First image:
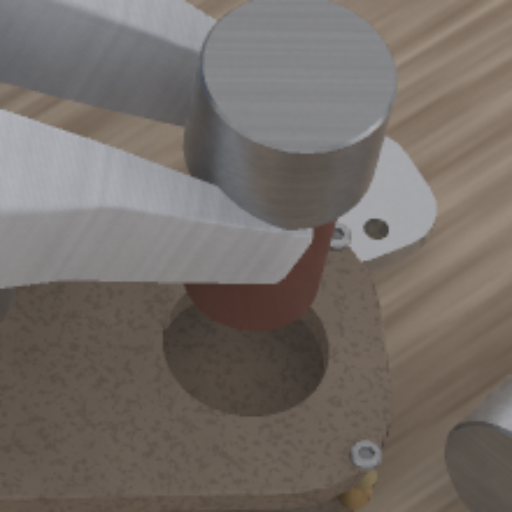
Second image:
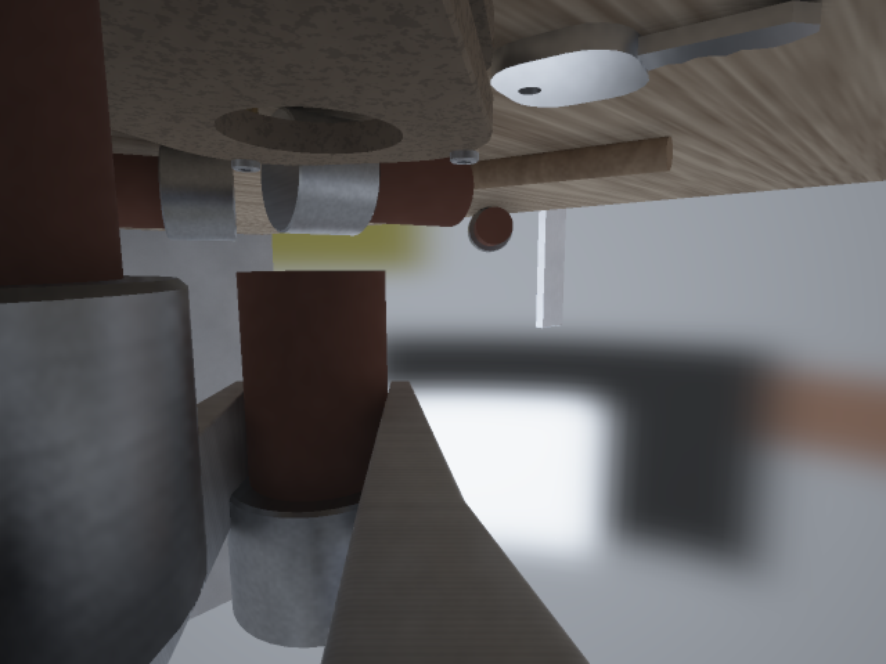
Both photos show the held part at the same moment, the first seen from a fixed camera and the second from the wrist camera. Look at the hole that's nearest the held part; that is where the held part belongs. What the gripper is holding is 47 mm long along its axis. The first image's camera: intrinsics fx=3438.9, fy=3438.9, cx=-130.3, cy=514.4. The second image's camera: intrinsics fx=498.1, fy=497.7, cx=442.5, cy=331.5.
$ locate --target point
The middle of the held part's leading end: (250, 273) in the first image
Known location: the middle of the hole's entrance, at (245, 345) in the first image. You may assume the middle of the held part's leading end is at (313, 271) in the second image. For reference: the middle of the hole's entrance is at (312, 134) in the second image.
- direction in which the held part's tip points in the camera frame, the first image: [-0.04, 0.51, 0.86]
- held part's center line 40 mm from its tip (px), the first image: (291, 102)
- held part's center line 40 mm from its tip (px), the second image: (324, 541)
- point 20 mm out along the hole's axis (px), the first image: (264, 269)
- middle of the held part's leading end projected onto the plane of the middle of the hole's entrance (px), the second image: (308, 130)
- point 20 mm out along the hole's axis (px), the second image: (318, 281)
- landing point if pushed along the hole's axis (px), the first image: (233, 344)
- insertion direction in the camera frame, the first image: [-0.04, 0.50, 0.86]
